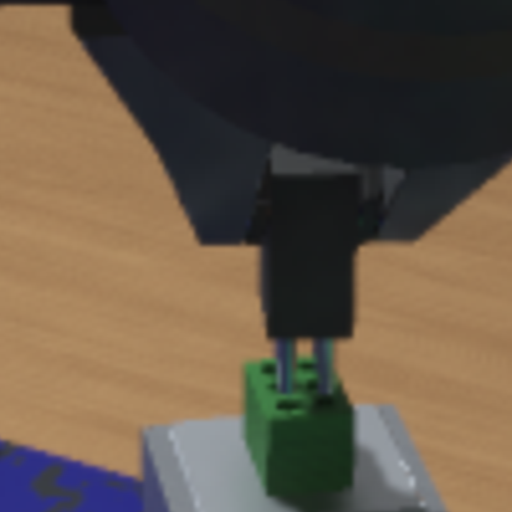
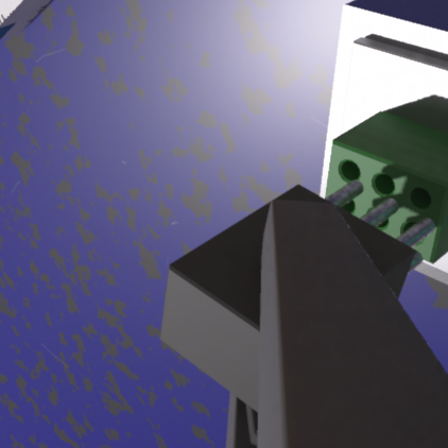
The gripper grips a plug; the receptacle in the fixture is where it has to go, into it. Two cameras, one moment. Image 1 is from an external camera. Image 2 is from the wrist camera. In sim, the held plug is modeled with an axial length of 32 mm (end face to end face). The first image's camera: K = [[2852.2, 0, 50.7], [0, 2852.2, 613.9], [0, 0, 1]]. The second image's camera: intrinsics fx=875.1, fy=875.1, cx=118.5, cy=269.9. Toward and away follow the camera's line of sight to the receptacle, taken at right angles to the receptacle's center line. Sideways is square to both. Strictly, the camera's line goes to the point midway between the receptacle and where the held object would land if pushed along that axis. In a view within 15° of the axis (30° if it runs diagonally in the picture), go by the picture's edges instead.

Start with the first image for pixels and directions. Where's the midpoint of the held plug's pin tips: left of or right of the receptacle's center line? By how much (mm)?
0.5 mm right
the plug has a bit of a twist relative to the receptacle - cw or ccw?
cw
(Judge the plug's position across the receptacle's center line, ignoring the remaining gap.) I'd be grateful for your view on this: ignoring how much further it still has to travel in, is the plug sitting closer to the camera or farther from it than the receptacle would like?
closer
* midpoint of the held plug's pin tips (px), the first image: [303, 372]
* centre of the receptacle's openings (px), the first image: [299, 385]
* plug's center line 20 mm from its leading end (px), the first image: [306, 235]
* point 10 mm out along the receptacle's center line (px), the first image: [300, 318]
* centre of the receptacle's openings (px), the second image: [380, 202]
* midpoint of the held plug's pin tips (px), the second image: [386, 221]
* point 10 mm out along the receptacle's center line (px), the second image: [335, 233]
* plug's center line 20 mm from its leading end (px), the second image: [289, 292]
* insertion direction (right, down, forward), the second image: [0.71, -0.43, 0.55]
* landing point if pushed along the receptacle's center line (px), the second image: [400, 211]
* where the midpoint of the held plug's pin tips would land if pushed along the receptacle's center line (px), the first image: [302, 395]
